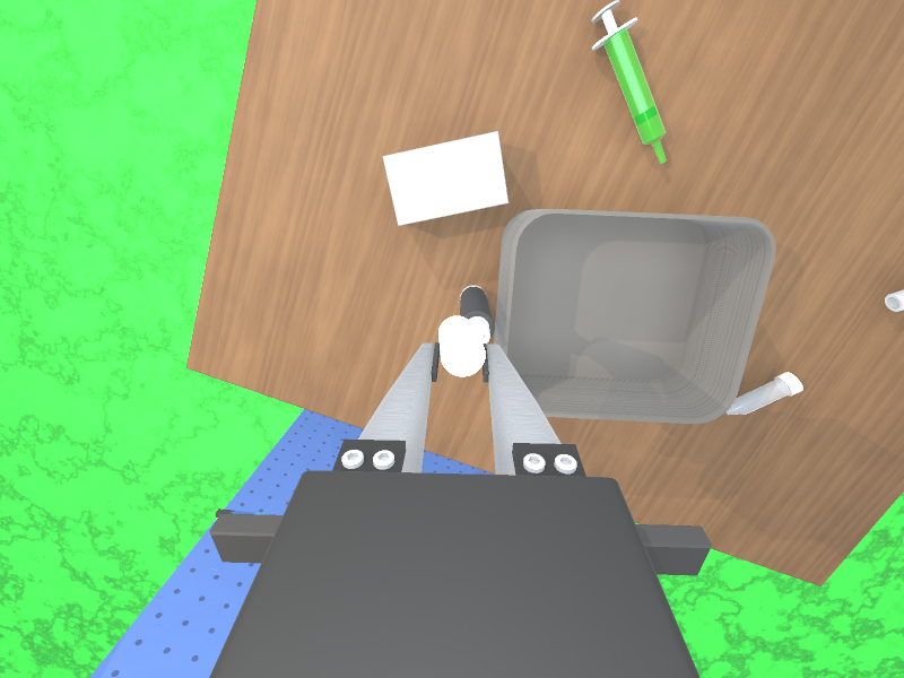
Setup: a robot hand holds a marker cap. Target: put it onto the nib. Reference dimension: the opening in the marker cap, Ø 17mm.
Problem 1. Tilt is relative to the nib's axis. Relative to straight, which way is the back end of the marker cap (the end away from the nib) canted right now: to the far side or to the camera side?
Camera side
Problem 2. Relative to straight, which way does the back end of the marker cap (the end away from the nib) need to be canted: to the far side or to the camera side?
Far side
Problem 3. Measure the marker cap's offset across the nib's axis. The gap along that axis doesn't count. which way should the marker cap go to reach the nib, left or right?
right
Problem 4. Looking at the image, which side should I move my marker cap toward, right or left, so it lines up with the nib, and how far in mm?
Right, 12 mm
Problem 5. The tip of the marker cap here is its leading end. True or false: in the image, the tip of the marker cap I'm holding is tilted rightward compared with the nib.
False
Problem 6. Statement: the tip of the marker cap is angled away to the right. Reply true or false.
false
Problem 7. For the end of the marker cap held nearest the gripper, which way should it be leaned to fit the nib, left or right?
left
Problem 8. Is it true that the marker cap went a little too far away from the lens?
No
